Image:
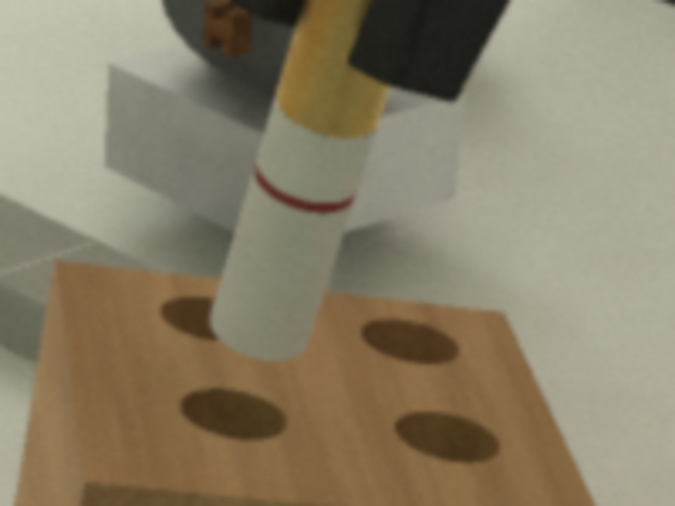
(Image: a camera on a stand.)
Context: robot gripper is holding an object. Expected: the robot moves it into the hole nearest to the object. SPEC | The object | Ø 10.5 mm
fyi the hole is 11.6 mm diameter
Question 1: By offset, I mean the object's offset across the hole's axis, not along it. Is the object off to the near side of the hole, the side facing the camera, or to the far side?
near
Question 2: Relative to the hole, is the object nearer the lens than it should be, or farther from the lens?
Nearer
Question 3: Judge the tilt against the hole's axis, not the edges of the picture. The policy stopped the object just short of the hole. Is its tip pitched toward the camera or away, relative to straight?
Its tip is pitched away from the camera.
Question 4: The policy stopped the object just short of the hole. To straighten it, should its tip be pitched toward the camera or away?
Its tip should be pitched toward the camera.
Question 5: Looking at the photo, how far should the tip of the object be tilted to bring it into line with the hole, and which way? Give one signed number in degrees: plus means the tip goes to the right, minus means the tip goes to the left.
4.8°
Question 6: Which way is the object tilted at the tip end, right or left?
Left
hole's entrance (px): (233, 413)
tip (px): (258, 332)
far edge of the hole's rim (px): (238, 390)
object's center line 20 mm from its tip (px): (307, 175)
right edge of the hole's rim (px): (287, 424)
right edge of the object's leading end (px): (305, 345)
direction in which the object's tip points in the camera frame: [-0.24, 0.81, 0.54]
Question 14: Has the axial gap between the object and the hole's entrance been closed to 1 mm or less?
no
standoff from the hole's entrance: 10.7 mm
